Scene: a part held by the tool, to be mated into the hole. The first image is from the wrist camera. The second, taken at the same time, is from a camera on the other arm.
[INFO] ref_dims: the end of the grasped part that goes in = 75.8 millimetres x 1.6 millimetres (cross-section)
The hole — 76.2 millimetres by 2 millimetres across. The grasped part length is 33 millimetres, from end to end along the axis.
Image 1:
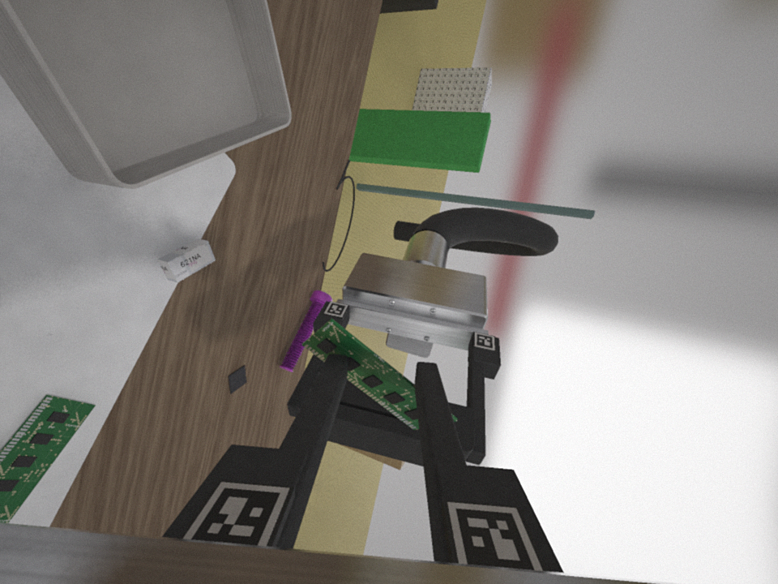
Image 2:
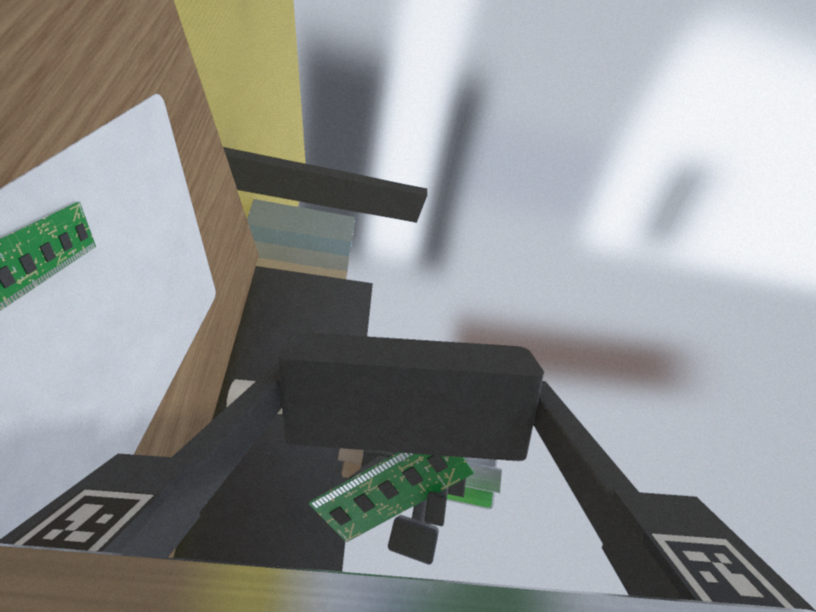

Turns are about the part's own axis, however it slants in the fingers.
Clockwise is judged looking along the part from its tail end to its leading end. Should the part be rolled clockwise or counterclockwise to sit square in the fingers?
Counterclockwise
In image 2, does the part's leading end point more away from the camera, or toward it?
Toward
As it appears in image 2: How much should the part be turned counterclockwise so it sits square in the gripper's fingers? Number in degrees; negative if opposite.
-21
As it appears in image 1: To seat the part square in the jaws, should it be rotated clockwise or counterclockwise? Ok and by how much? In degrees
21° counterclockwise
